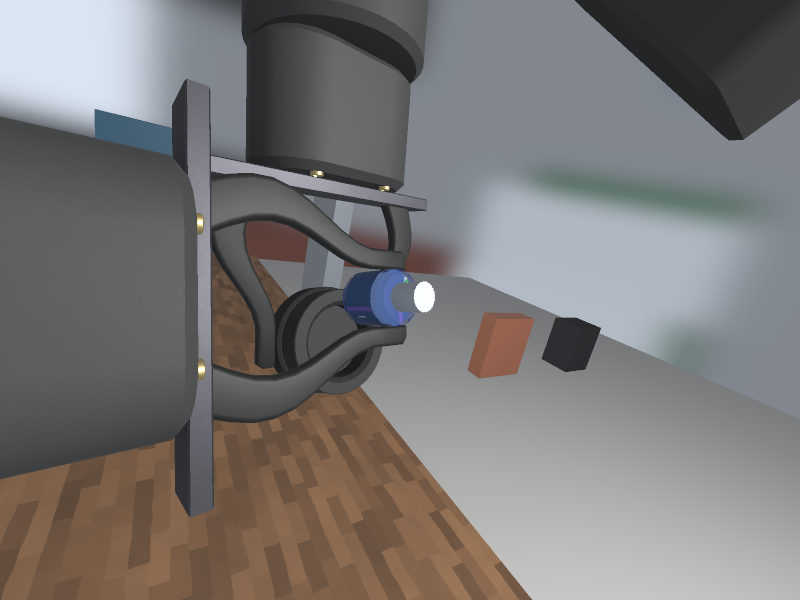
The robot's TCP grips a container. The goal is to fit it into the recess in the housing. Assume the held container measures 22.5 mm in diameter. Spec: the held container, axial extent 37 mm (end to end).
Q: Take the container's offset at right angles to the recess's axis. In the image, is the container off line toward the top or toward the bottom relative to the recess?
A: Toward the top
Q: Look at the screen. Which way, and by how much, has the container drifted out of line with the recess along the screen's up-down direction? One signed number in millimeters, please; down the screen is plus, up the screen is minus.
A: -19.2 mm
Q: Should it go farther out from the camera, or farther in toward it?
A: Farther in toward the camera, 1.8 mm.
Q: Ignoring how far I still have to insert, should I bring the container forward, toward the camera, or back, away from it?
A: I should bring it forward.
